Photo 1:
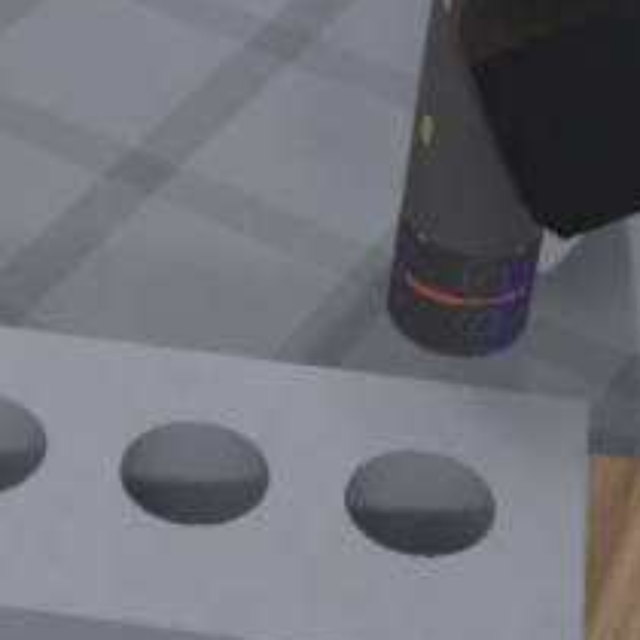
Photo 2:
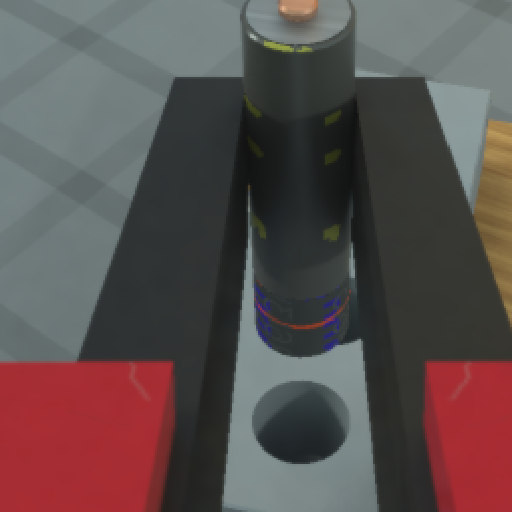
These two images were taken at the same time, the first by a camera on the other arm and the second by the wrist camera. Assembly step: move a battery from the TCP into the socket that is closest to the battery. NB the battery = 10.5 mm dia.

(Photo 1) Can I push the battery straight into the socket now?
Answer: Yes. It's lined up and straight, so push it straight in.
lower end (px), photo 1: [456, 314]
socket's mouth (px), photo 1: [420, 502]
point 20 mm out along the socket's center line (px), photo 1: [449, 312]
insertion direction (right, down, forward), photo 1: [-0.04, 0.75, 0.66]
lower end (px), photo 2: [301, 321]
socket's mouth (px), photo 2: [300, 421]
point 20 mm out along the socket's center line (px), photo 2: [301, 316]
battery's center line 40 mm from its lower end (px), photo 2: [298, 46]
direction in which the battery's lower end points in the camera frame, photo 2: [0.01, 0.75, 0.66]
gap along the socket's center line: 19.7 mm
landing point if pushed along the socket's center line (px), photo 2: [301, 424]
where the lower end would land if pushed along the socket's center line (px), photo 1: [426, 501]
